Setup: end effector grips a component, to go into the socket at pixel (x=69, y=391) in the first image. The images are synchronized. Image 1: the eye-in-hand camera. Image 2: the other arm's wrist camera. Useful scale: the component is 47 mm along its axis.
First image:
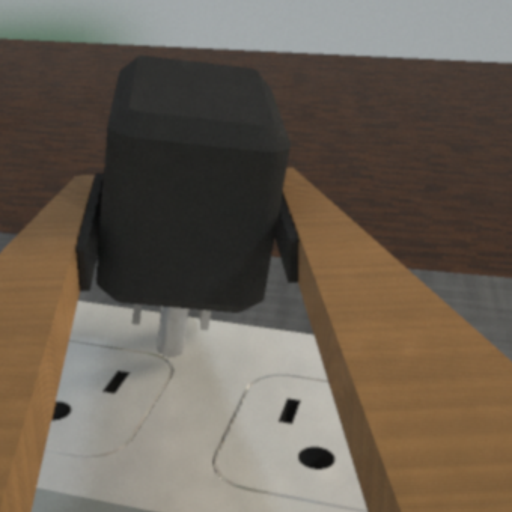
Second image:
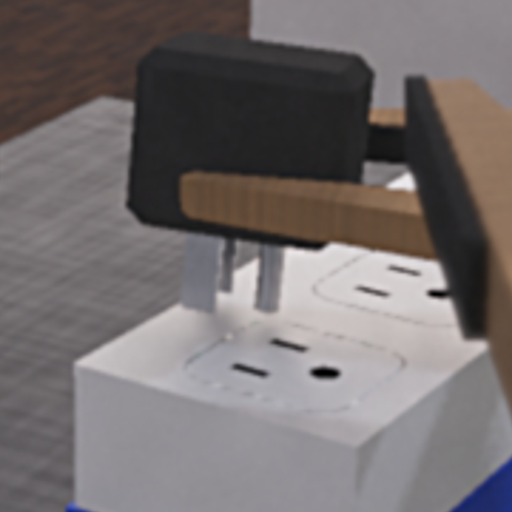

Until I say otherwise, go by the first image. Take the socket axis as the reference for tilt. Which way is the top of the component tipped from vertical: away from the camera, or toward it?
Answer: toward
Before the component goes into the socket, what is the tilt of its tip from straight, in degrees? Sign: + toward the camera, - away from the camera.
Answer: -3°
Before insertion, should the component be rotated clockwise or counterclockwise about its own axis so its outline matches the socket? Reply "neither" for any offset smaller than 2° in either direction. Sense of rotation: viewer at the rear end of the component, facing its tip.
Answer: clockwise
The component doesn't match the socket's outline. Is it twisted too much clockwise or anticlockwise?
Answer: anticlockwise
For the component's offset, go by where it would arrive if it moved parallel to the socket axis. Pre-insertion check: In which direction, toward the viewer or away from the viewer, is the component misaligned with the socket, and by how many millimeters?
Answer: Away from the viewer, 13.7 mm
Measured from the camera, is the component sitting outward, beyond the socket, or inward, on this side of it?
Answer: Outward
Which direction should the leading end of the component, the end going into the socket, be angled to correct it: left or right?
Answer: right
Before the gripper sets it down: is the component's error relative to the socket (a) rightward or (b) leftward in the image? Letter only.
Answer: a
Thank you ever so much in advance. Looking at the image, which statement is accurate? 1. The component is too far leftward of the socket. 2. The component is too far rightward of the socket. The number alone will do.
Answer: 2
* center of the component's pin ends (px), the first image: (169, 334)
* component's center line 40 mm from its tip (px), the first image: (195, 126)
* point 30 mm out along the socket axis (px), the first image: (58, 225)
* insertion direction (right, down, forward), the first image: [-0.01, 0.92, 0.39]
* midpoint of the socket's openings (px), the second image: (295, 364)
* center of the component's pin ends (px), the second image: (234, 305)
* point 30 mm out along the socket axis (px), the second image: (301, 200)
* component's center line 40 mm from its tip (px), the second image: (256, 87)
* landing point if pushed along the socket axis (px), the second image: (234, 317)
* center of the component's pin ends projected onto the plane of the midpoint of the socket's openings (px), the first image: (170, 345)
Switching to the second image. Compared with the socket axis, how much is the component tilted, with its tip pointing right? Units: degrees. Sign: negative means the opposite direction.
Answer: -4
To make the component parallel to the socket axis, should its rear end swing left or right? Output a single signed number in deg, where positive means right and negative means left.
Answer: -4
